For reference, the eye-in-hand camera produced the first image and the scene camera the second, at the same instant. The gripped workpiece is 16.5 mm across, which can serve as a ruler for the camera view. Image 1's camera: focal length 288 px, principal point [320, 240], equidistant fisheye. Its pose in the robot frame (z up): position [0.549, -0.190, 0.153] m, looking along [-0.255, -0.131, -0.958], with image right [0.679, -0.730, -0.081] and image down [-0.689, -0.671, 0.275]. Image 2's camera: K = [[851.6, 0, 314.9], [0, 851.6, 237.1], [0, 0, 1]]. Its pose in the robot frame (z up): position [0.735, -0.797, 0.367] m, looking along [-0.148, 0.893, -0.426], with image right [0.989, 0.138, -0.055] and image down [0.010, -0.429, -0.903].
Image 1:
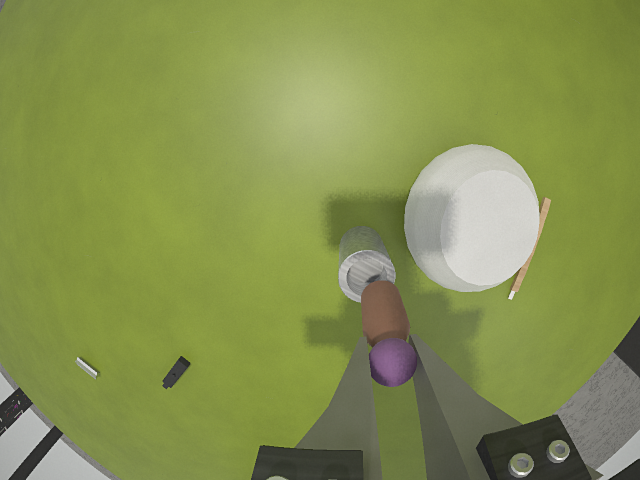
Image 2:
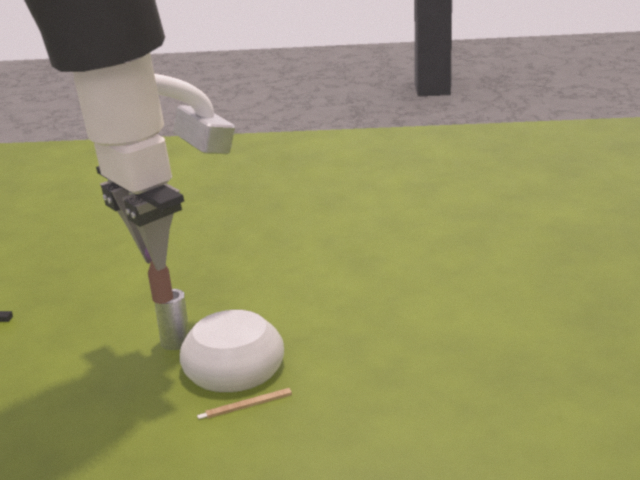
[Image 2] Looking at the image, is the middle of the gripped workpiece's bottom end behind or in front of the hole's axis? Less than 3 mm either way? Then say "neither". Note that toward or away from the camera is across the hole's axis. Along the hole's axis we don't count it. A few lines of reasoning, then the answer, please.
Image 2: leading end at [163, 298], hole at [169, 295]
Image 1: leading end at [380, 297], hole at [366, 278]
Let g be the gap along the axis, d the offset away from image 2's camera, and s the offset to the right in image 2
s ≈ -4.9 mm
In image 2 it looks -1.5 mm out along the axis: 0.88 g + 0.47 d = -1.5
In image 1 it looks 4.2 mm across the axis (right is positive): -0.82 d + 0.57 s = 4.2
Solving: g = 2.9 mm, d = -8.5 mm
=> In front
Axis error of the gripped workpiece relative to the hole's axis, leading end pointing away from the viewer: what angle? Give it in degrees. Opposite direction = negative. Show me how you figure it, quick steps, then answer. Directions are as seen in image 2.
If it were straight, the gripped workpiece would be seen about 62° from end-on
It's seen about 62° from end-on
Its rear end leans 62 - 62 = 0°
=> 0
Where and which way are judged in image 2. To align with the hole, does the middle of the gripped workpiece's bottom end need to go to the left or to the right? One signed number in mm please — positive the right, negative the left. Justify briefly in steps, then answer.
Leading end at [163, 298], hole at [169, 295]
Gap along the axis ≈ 2.8 mm
Pushed straight in, it lands at [163, 301]
Its miss has a component of 6.3 px to the left
Scale that way ≈ 1.29 px/mm
Offset = 6.3 / 1.29 = 4.9 mm
=> 4.9
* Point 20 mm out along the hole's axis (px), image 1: [370, 300]
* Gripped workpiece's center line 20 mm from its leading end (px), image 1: [385, 324]
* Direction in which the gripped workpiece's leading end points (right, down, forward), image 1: [0.10, -0.29, 0.95]
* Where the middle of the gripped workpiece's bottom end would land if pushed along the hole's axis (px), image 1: [379, 294]
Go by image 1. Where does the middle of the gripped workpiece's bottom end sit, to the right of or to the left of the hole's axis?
Right
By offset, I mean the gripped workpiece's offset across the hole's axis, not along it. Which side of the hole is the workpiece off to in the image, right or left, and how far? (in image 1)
Right, 3.8 mm
